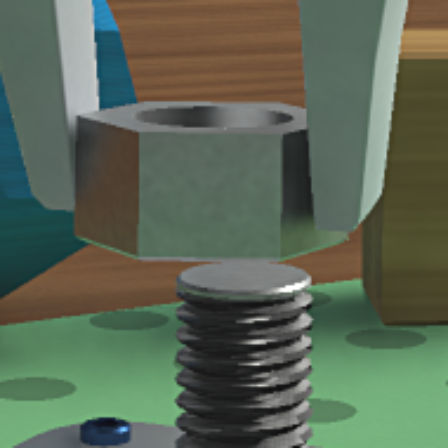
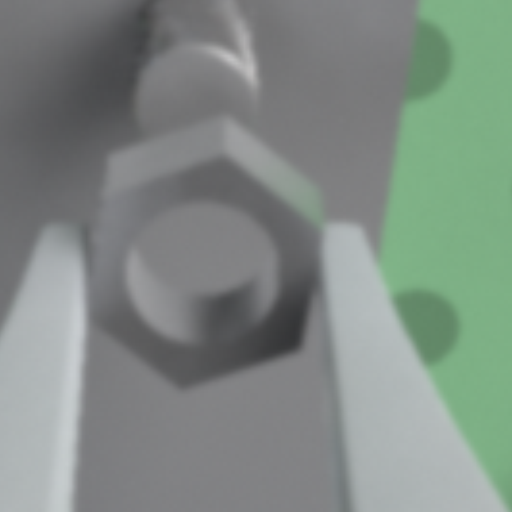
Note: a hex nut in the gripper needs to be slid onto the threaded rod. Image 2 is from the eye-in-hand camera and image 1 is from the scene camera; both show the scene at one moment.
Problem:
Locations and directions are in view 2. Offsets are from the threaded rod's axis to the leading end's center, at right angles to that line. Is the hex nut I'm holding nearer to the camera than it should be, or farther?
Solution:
It's farther than it should be.

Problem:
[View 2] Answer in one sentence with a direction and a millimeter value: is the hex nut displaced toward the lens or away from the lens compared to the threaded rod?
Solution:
It is displaced 8.1 mm away from the lens.

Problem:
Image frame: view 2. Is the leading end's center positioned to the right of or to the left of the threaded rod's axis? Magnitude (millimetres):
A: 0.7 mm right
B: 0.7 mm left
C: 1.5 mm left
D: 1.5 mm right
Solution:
A

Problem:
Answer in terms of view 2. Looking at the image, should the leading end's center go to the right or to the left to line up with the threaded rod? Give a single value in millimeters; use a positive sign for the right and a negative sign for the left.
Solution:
-0.7

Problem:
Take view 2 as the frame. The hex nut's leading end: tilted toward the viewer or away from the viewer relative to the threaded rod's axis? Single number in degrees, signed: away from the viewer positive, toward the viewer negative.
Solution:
3
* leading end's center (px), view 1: [211, 241]
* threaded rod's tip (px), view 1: [244, 275]
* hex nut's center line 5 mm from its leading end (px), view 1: [212, 168]
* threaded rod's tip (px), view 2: [195, 105]
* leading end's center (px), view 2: [203, 227]
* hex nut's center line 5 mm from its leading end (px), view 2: [203, 254]
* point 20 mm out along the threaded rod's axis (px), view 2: [194, 219]
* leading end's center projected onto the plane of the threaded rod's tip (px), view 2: [203, 203]
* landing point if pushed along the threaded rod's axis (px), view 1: [211, 302]
